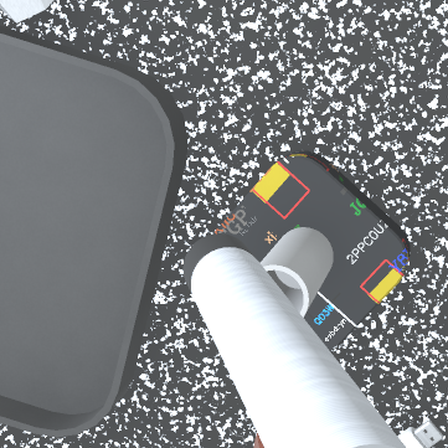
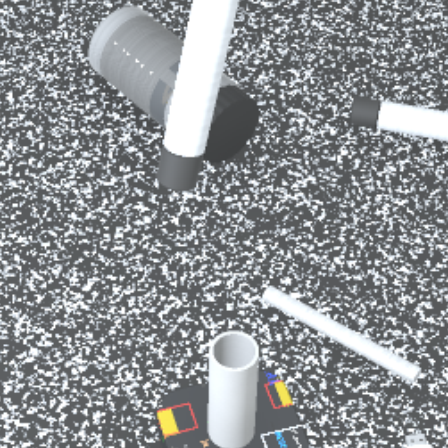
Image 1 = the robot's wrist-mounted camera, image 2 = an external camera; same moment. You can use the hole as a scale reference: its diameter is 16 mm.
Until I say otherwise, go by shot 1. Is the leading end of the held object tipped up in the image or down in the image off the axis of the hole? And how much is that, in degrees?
1 degree up

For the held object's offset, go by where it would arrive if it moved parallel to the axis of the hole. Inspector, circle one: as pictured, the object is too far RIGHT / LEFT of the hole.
Right

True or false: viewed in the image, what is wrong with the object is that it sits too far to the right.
True

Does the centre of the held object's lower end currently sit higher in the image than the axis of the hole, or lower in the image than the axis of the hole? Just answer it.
higher

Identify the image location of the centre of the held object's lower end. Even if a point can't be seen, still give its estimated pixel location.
(218, 267)

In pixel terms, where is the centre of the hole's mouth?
(275, 298)

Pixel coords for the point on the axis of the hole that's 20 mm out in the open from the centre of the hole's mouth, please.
(261, 317)

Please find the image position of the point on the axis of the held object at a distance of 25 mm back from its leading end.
(237, 298)

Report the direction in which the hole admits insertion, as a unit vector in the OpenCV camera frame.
[0.08, -0.28, 0.96]

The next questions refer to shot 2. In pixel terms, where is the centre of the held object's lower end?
(176, 182)

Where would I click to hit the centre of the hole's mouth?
(234, 350)

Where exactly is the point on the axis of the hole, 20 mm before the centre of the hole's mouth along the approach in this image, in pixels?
(235, 318)

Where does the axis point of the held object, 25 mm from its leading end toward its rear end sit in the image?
(190, 117)

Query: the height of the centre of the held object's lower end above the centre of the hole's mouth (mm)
76

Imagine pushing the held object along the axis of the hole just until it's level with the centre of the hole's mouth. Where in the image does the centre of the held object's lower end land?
(178, 316)

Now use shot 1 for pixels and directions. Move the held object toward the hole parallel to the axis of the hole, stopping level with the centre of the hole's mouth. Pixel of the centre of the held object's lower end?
(282, 203)

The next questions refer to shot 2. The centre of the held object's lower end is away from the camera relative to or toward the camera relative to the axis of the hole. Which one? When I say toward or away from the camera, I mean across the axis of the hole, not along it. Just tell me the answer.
away

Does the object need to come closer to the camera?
Yes.

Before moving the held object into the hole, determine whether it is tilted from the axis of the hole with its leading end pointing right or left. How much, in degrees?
11 degrees left

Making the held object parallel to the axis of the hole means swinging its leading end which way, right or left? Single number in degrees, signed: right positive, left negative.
+11
